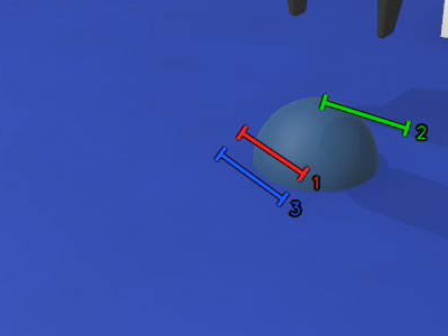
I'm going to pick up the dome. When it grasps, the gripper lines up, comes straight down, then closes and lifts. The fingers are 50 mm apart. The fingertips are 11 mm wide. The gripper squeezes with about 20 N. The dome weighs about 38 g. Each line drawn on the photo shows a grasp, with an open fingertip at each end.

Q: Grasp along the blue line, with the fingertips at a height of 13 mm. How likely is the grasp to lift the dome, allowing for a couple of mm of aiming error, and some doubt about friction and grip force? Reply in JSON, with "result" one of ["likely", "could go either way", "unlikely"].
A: {"result": "unlikely"}
